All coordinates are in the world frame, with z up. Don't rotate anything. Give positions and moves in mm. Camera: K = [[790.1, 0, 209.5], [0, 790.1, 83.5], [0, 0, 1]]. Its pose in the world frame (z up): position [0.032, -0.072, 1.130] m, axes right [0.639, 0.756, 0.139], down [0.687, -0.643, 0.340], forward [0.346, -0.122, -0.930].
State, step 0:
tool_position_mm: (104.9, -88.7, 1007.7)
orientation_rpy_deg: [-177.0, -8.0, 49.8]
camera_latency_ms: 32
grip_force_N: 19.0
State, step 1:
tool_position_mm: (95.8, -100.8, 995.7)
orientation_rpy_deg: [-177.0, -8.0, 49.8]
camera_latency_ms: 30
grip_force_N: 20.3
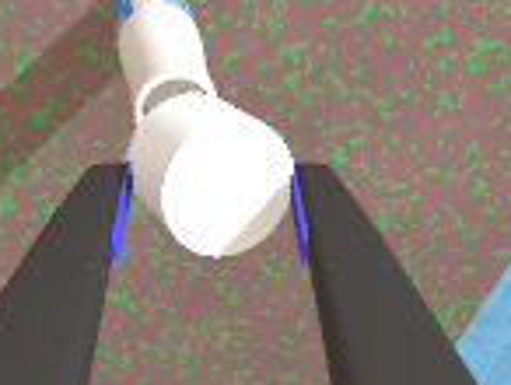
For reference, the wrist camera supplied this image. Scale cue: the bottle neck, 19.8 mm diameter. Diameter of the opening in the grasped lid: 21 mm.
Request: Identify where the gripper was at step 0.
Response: (104.9, -88.7, 1007.7)

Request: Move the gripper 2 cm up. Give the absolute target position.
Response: (95.8, -100.8, 1015.7)

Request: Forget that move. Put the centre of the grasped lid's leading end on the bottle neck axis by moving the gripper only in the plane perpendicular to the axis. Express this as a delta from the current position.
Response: (0.5, -0.1, 0.0)
